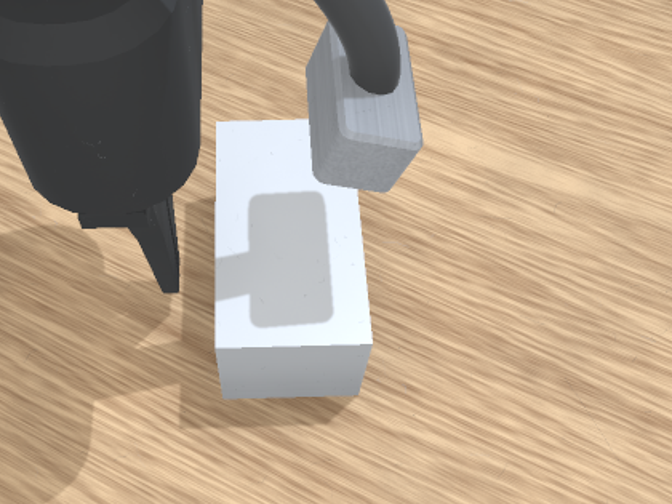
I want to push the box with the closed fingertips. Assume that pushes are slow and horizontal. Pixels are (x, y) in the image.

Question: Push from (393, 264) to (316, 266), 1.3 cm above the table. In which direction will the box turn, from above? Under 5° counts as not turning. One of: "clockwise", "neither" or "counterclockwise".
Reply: neither
